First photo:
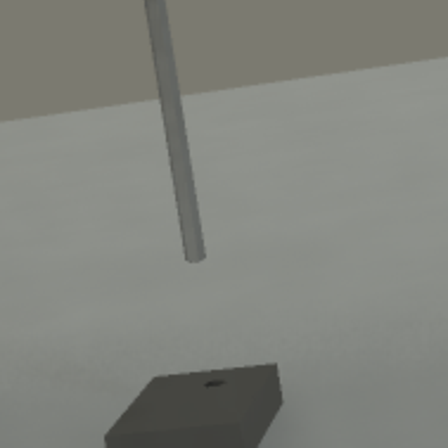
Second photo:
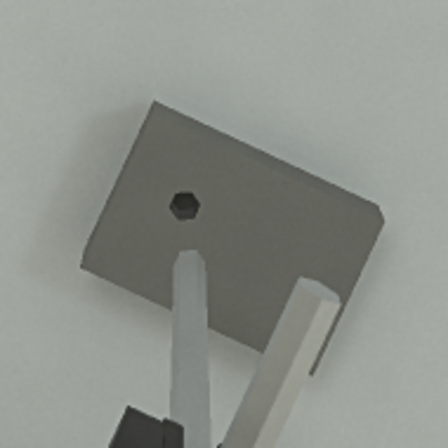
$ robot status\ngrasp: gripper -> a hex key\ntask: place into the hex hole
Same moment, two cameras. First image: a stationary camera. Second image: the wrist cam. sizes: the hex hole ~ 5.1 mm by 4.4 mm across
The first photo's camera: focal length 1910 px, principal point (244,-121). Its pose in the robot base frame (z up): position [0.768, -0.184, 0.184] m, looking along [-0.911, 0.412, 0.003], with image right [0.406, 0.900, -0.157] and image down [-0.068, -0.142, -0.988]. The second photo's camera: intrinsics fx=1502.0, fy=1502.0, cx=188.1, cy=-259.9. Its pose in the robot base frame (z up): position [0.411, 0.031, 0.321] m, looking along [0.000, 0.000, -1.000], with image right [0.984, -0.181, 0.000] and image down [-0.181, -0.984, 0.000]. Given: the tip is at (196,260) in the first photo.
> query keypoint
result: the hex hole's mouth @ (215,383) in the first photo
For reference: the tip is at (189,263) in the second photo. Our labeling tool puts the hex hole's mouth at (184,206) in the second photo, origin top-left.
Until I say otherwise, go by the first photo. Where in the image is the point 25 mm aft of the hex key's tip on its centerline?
(177,141)

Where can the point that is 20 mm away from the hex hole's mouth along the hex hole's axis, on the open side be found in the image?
(200,288)

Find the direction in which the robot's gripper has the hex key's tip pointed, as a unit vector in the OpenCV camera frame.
[0.16, 0.99, 0.00]

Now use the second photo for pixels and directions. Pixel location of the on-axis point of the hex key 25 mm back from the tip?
(189,333)

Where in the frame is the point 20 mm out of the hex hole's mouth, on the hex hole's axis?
(184,248)

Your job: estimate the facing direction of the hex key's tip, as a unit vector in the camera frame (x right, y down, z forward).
[0.00, 0.00, 1.00]

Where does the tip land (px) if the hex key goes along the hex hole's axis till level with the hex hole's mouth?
(189,206)

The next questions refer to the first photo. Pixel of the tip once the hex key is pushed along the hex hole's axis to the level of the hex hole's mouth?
(215,384)

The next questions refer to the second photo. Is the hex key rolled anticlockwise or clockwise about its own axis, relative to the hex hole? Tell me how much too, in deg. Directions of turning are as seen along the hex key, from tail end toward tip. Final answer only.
0°

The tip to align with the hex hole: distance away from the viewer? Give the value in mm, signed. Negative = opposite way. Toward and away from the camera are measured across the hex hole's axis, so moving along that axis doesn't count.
-0.1

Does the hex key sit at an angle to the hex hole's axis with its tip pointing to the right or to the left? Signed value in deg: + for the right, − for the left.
0

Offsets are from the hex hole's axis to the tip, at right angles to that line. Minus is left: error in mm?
0.8 mm

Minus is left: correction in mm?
-0.8 mm
